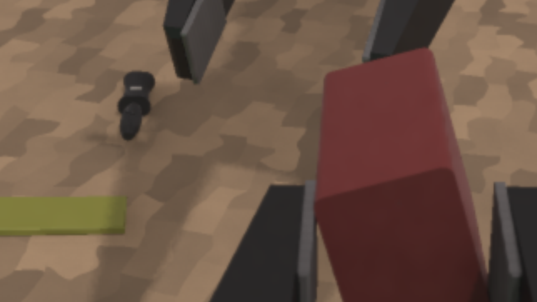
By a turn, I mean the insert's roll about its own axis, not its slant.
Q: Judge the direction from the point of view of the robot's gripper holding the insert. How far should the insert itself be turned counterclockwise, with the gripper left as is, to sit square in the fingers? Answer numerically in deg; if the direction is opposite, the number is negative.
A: -16
